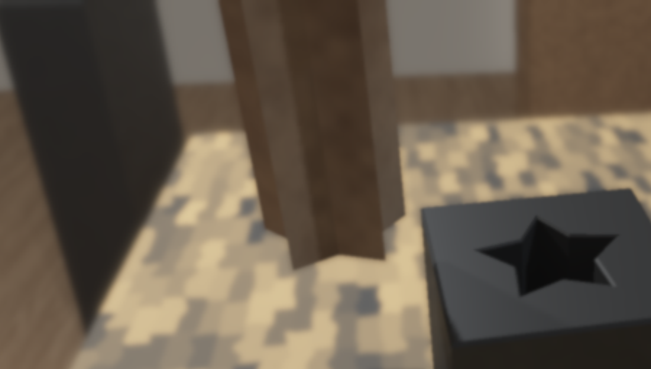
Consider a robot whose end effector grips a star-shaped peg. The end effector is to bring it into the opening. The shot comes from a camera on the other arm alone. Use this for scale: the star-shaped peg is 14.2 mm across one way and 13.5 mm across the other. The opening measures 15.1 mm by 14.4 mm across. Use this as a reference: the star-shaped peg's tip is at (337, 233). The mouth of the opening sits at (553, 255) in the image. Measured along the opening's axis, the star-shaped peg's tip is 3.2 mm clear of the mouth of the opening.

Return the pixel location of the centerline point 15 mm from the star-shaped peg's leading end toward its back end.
(316, 90)
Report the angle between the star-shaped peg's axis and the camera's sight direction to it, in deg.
59 deg
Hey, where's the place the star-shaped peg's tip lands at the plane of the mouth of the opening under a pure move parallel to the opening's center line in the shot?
(341, 260)
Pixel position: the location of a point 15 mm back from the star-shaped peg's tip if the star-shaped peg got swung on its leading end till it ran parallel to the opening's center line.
(316, 90)
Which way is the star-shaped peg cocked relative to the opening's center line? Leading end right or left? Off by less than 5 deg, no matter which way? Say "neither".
neither
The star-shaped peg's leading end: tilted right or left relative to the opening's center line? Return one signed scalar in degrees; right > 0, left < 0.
0
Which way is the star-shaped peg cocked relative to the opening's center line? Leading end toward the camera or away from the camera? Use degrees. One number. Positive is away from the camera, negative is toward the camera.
0
